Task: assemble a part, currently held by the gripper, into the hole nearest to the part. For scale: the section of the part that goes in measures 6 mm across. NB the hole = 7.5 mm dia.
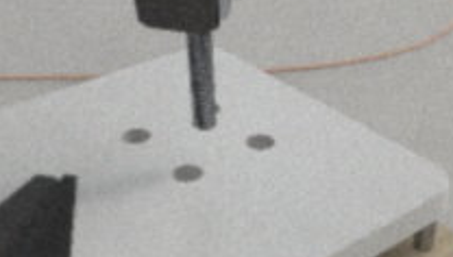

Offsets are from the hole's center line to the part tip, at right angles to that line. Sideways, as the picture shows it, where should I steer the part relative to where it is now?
Further left

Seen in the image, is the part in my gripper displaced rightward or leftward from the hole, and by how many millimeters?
Rightward, 4.3 mm

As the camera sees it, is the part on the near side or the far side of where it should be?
the far side

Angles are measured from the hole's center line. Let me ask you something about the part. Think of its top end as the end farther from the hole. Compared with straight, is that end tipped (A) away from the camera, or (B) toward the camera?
B

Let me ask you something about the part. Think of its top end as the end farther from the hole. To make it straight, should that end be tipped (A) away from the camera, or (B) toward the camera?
A
